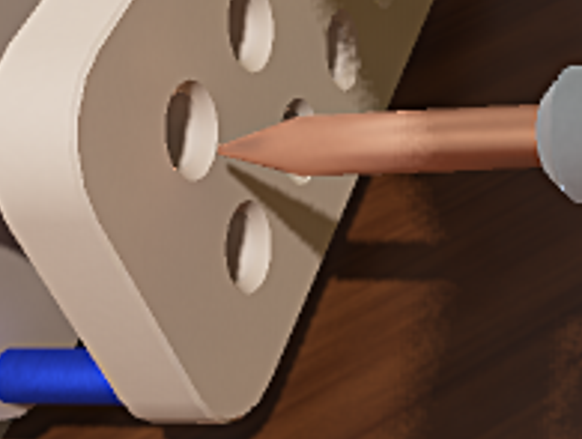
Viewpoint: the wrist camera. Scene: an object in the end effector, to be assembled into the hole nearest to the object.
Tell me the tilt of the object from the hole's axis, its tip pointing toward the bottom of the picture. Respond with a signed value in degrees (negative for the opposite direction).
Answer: 2
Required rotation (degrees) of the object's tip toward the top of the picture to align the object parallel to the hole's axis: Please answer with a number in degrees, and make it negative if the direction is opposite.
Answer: 2
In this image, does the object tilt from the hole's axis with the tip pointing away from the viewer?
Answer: yes
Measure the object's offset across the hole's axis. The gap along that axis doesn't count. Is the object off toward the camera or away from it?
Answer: away
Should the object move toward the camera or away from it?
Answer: toward
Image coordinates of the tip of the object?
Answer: (219, 150)
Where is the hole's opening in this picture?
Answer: (192, 130)
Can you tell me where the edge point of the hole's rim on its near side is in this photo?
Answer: (171, 130)
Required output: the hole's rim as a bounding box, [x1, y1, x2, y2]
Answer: [171, 91, 211, 168]
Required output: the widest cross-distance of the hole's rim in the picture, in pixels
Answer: 77
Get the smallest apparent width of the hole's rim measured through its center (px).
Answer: 40
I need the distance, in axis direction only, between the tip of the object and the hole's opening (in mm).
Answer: 1.3
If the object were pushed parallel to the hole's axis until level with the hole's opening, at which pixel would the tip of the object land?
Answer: (204, 150)
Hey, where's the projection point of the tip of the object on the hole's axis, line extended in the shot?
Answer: (207, 130)
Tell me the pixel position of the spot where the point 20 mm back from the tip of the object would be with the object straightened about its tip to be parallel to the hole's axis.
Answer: (451, 150)
